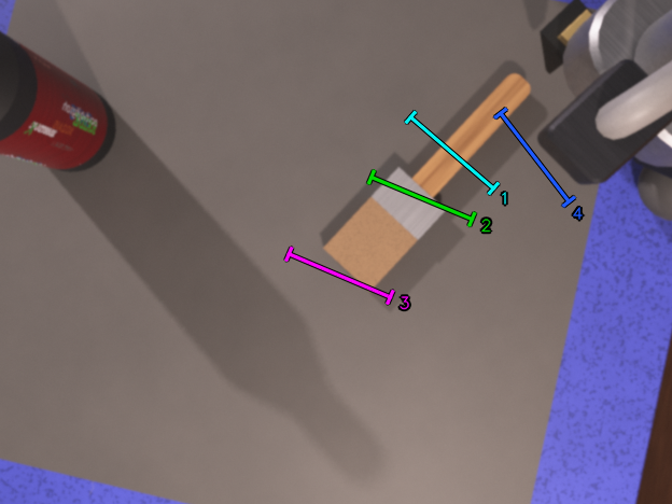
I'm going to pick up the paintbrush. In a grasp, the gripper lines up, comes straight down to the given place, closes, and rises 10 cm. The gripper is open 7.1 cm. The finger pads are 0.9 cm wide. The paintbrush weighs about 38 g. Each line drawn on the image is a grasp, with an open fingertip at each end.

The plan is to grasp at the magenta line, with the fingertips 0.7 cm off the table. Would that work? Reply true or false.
false
